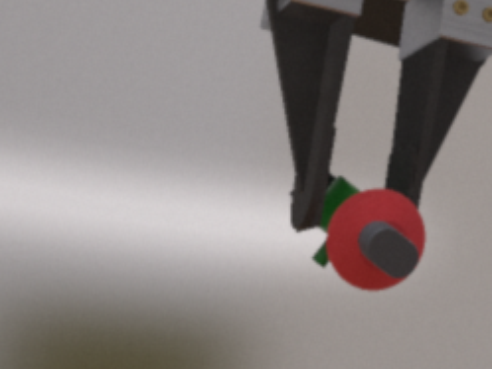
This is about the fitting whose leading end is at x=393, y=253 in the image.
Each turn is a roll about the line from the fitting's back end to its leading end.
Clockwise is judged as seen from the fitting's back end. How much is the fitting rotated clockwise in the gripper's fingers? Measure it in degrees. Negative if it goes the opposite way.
-26
